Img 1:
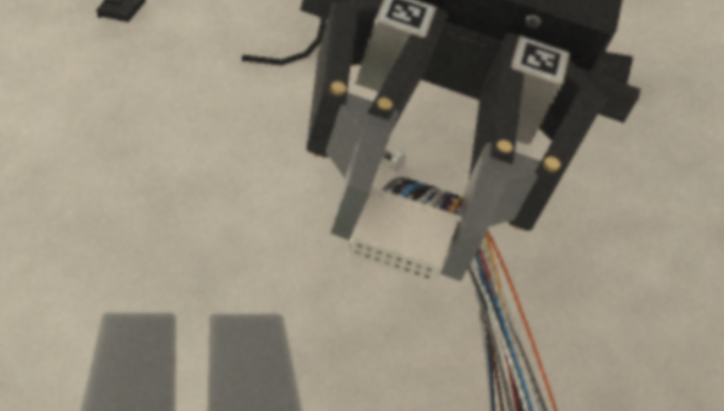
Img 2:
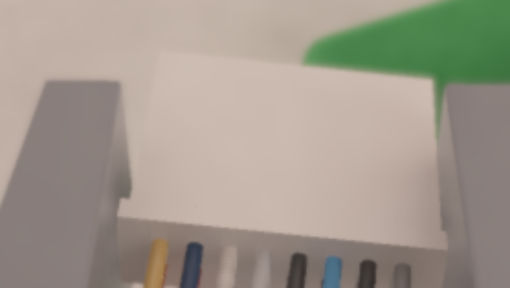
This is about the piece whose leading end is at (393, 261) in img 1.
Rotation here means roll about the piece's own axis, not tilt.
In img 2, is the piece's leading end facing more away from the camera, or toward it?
Away
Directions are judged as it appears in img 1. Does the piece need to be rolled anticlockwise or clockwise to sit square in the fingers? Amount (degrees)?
5.0° clockwise
